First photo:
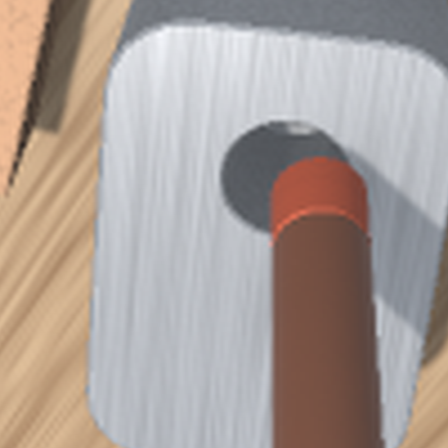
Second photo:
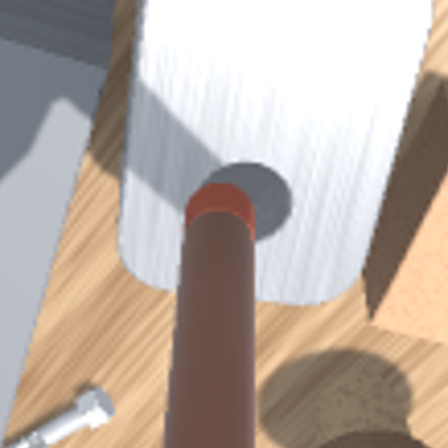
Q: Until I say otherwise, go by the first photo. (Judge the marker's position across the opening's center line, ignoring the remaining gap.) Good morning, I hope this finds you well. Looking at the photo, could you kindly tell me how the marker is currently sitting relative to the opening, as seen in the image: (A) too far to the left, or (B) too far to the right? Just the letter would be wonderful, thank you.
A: B
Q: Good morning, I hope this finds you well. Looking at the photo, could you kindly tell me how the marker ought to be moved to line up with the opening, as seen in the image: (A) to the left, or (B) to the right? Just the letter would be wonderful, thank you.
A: A
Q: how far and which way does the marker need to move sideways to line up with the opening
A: 4.3 mm left
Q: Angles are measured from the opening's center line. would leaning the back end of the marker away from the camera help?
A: no
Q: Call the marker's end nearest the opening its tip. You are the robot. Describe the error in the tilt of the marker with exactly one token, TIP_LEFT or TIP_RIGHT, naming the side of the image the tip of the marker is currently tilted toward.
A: TIP_LEFT
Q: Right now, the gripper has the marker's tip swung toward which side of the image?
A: Left
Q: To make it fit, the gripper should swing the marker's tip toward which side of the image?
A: Right
